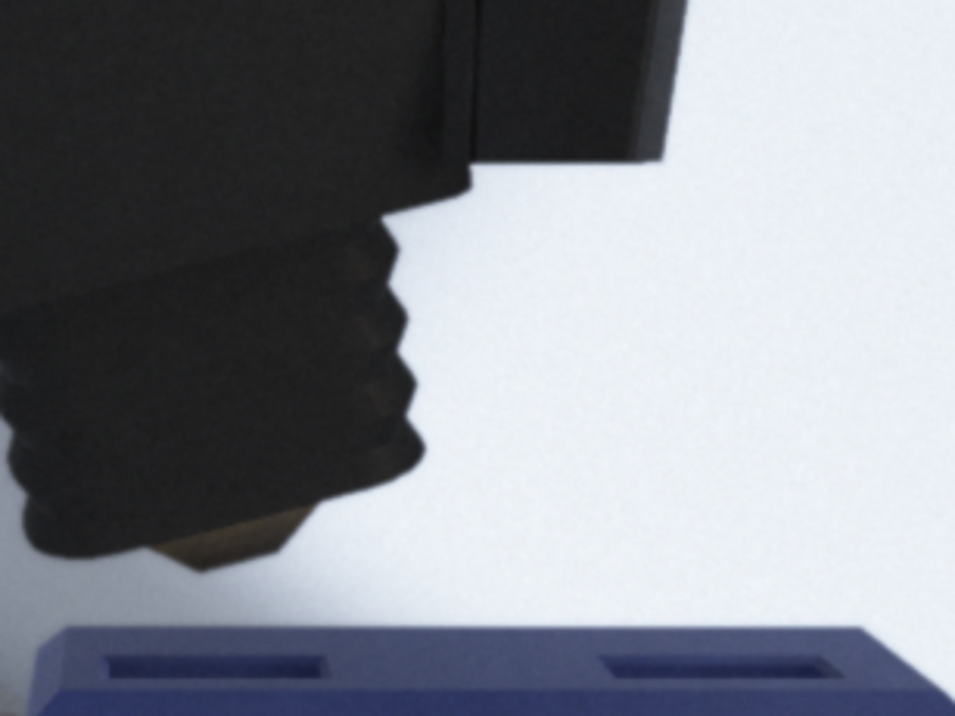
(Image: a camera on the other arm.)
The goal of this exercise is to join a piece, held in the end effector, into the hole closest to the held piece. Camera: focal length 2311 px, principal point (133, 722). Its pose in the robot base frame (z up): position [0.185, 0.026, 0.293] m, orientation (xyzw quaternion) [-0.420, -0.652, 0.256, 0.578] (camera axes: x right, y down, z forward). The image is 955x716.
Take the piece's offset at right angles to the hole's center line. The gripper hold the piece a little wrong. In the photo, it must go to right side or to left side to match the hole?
Left side
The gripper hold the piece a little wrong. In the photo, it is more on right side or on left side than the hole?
Right side
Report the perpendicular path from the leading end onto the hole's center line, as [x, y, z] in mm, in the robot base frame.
[3.5, -1.2, -0.9]
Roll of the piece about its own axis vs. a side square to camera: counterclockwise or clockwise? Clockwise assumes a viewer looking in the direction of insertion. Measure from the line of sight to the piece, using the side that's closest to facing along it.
Counterclockwise
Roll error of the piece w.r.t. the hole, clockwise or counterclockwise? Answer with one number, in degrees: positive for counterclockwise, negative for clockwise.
9
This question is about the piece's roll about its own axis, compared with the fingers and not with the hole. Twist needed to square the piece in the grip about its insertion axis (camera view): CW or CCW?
CW
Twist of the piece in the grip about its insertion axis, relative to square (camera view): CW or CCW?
CCW
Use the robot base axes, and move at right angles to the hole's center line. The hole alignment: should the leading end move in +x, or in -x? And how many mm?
4 mm +x
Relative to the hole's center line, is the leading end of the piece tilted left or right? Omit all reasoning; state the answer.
Right
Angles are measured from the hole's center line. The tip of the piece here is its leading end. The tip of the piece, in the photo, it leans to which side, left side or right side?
right
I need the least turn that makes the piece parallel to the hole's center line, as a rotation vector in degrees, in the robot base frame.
[-11, -13, -8]
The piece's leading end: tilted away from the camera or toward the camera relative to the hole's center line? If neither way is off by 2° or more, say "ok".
Away
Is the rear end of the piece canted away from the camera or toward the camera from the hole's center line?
Toward
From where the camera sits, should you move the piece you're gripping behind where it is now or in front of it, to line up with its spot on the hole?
In front
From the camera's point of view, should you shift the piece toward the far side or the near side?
The near side
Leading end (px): (236, 559)
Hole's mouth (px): (215, 666)
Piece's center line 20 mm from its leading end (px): (180, 256)
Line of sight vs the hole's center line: 76°
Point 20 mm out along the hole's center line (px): (218, 337)
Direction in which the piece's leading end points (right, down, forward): [0.18, 0.84, 0.52]
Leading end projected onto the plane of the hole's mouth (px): (235, 652)
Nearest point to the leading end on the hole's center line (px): (216, 571)
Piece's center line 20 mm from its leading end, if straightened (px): (240, 230)
